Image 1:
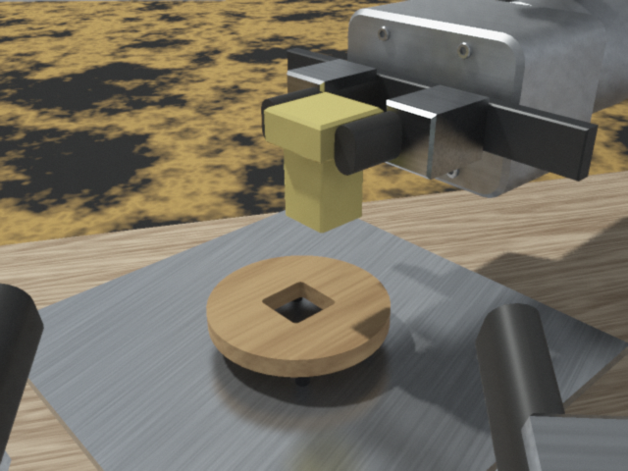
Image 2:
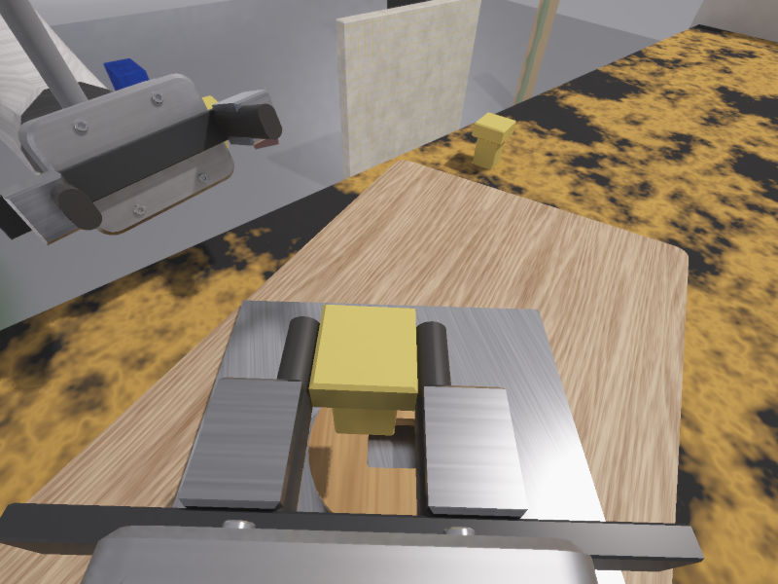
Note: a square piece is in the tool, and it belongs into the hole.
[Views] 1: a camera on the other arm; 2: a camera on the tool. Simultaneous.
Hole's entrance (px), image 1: (298, 301)
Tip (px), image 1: (323, 215)
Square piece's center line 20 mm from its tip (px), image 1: (323, 157)
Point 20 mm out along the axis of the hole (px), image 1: (297, 252)
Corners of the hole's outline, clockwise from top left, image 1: (259, 300), (300, 280), (337, 302), (295, 324)
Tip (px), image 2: (366, 406)
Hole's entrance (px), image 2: (392, 442)
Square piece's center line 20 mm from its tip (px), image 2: (366, 374)
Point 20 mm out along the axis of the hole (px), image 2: (395, 420)
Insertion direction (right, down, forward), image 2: [-0.04, 0.68, 0.74]
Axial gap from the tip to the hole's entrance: 37 mm
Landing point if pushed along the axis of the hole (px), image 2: (366, 449)
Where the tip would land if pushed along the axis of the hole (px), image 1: (324, 309)

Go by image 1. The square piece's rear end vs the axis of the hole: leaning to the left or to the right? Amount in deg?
0.1 degrees right

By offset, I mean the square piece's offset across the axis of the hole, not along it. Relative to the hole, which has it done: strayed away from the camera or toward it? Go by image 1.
toward

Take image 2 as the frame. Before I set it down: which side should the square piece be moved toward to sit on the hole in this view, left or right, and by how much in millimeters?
Right, 10 millimeters

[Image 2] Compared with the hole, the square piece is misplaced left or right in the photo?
Left
